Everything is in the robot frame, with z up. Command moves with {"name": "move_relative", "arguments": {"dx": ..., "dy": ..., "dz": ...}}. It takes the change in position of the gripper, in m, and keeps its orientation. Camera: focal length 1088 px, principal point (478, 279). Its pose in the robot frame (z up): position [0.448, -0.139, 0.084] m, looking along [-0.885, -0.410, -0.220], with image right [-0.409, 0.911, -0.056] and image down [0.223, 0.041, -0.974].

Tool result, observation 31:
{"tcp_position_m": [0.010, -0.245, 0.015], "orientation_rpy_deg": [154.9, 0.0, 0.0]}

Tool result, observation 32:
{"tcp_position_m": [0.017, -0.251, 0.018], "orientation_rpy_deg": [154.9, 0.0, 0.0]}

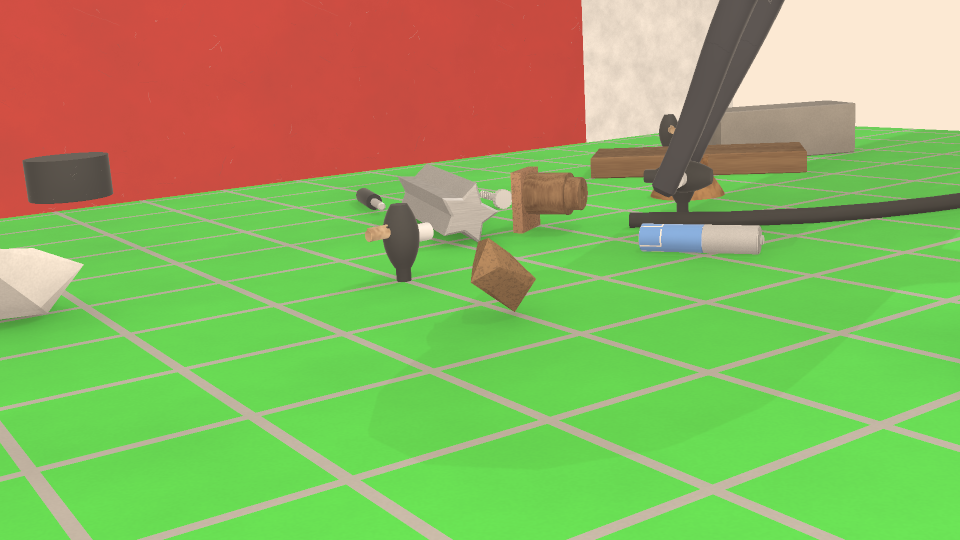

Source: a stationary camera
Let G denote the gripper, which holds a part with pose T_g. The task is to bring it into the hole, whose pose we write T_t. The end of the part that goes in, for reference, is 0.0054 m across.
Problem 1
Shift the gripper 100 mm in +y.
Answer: {"name": "move_relative", "arguments": {"dx": 0.000, "dy": 0.100, "dz": 0.000}}
